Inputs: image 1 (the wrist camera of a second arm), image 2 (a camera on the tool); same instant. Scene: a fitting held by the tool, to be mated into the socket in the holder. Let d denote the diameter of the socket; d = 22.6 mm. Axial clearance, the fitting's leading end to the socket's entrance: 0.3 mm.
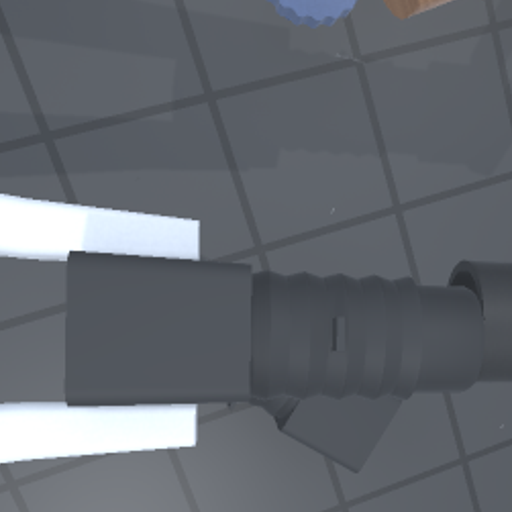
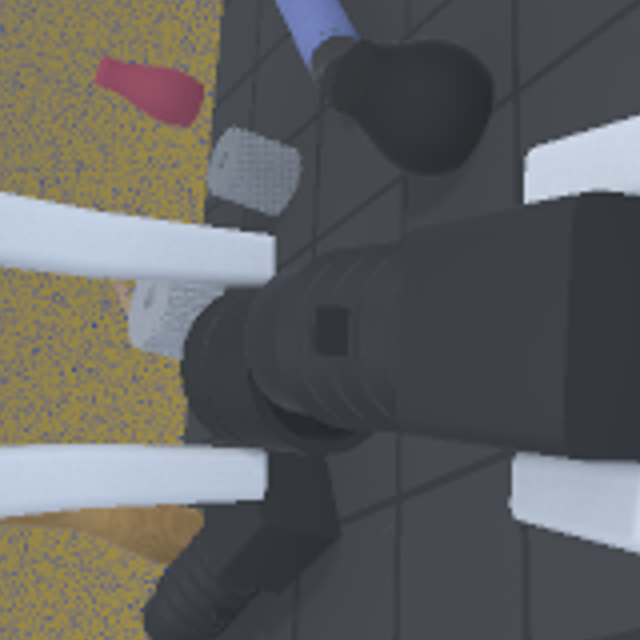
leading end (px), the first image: [466, 339]
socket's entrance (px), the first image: [461, 321]
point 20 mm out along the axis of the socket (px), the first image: [370, 320]
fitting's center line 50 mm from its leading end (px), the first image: [220, 334]
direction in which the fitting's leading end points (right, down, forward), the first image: [0.97, 0.02, 0.26]
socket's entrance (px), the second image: [325, 366]
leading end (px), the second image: [306, 339]
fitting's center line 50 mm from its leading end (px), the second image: [525, 335]
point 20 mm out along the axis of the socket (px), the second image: [402, 366]
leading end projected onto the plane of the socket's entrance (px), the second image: [305, 339]
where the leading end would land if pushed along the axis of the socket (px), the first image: [467, 339]
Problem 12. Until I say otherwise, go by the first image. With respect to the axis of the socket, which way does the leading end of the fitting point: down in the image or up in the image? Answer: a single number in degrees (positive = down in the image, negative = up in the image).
+1
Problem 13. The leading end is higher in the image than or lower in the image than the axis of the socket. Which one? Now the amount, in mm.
lower, 3.8 mm
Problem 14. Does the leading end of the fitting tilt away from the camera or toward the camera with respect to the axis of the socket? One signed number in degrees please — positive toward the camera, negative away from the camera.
0
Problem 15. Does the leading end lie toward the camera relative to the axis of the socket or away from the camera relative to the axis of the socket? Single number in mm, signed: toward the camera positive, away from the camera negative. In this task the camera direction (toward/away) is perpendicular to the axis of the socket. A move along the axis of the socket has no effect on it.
+3.9
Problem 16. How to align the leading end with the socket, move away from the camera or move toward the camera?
away
